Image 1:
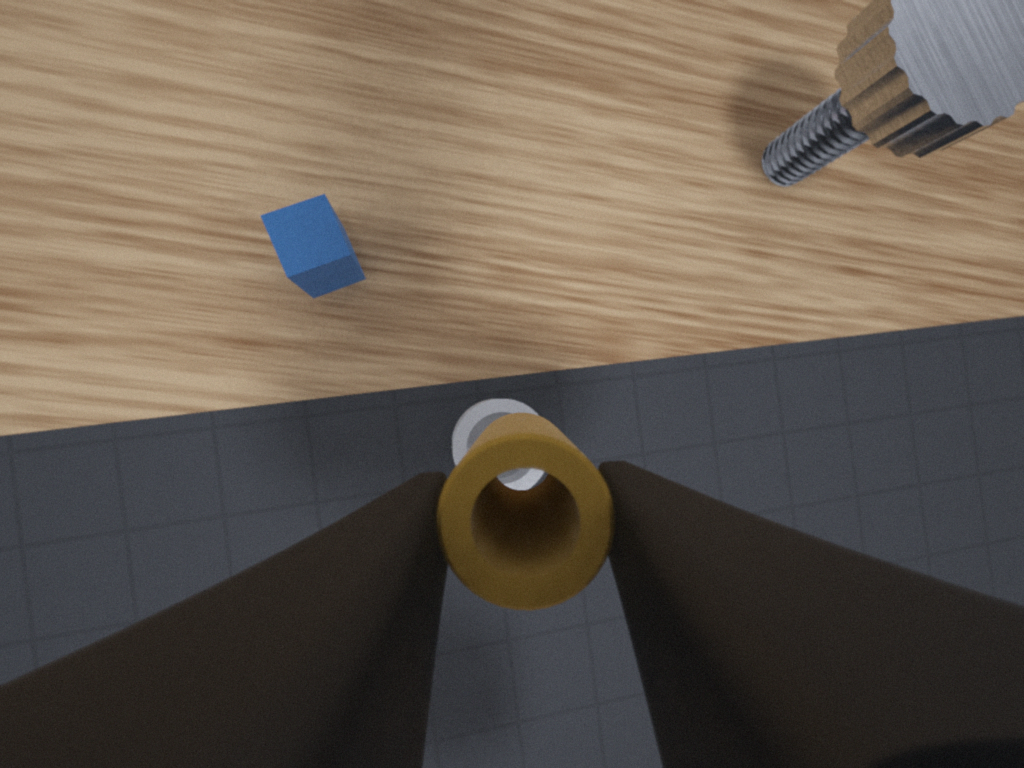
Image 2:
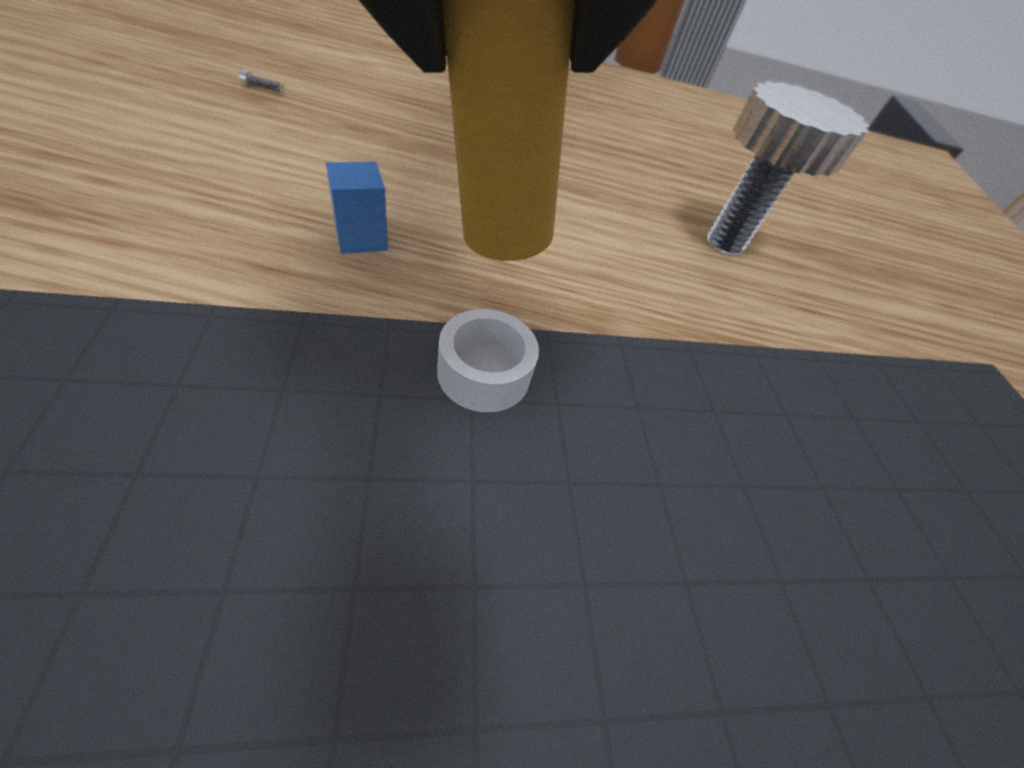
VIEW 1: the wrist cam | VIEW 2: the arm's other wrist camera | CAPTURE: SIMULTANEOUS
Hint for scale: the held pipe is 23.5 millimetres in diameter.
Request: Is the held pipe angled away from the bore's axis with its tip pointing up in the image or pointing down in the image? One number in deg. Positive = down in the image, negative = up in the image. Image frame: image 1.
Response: -1
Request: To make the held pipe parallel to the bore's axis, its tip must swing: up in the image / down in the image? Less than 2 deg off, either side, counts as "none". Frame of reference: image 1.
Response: none
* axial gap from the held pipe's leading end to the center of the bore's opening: 41 mm
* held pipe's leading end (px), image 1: (521, 460)
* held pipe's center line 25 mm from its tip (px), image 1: (522, 481)
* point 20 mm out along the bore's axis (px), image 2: (498, 298)
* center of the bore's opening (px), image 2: (489, 344)
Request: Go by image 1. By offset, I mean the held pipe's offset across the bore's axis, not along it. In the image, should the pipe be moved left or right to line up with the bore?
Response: Right
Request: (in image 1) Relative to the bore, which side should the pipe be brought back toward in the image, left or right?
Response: Right
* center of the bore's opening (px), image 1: (502, 448)
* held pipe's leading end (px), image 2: (508, 232)
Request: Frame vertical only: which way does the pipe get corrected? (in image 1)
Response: Toward the bottom
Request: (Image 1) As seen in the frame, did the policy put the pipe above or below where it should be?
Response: Above
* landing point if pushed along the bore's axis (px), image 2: (487, 341)
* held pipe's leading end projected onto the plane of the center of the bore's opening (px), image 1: (500, 444)
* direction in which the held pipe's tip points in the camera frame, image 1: [0.02, 0.00, 1.00]
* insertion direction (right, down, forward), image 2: [-0.16, 0.60, 0.78]
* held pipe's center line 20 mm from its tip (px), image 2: (508, 154)
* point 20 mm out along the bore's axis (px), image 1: (511, 455)
